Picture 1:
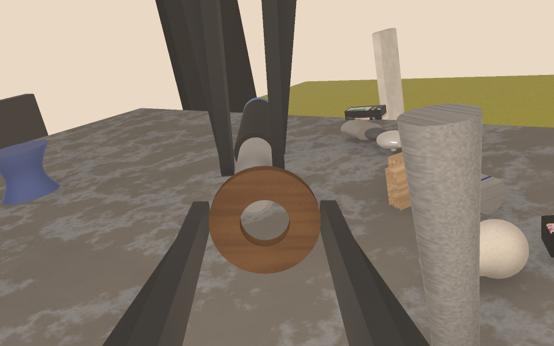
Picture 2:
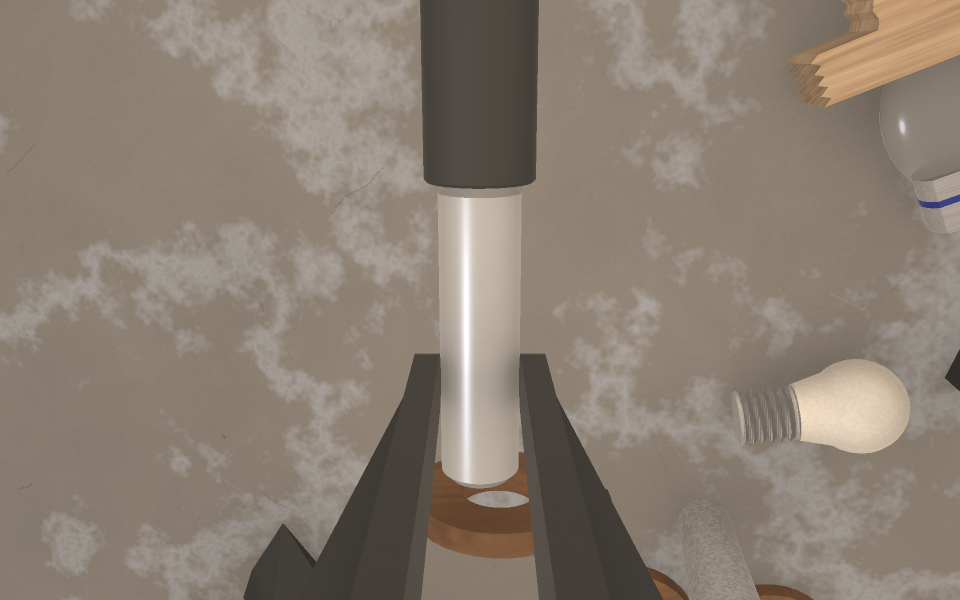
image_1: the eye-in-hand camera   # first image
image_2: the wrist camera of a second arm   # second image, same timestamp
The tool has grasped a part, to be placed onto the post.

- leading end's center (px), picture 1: (265, 217)
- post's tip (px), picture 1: (252, 196)
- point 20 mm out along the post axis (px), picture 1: (250, 218)
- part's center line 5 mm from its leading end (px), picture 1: (264, 223)
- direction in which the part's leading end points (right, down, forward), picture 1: [-0.01, -0.29, 0.96]
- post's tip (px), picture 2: (480, 474)
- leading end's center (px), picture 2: (499, 487)
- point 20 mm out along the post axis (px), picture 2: (480, 557)
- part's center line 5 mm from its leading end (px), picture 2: (498, 508)
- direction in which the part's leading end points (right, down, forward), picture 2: [0.01, -0.97, -0.26]
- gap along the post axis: 6.4 mm
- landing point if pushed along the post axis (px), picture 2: (499, 461)
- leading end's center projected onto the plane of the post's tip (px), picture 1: (265, 210)

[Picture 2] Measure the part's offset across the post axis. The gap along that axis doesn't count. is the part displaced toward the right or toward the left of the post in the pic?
toward the right

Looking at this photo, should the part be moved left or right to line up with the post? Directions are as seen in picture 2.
It should be moved left.

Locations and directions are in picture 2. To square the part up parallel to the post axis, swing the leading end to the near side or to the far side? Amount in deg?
1° to the near side

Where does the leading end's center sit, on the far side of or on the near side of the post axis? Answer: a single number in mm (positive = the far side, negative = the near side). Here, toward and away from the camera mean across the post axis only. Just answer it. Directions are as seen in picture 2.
5.8

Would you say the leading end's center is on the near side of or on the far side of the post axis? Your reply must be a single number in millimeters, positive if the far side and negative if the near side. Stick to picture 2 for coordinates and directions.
5.8

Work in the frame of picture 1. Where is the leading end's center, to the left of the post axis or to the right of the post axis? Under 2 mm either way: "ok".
right

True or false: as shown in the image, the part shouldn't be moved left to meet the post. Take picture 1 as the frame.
False
